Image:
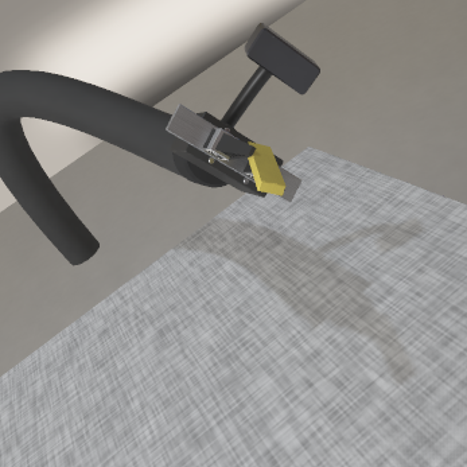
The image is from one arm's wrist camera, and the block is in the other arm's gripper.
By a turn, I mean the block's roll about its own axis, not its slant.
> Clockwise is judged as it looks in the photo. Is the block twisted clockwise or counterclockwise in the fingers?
counterclockwise
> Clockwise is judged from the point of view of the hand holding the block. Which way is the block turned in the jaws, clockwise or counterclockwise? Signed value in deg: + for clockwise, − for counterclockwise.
18
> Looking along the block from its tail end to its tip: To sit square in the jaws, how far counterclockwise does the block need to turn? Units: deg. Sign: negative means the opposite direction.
18
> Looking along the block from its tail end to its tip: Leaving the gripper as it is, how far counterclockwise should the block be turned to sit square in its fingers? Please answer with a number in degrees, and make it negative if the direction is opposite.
18
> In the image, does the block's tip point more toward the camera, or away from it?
toward
